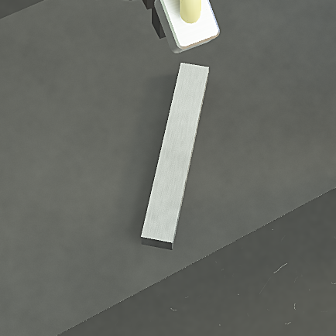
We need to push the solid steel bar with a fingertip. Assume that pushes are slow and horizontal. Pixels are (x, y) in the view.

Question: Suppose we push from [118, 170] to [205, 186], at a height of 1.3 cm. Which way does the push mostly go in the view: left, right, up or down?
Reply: right

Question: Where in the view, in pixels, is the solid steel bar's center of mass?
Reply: [176, 151]

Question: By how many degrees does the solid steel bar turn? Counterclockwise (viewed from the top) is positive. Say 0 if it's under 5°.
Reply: 31
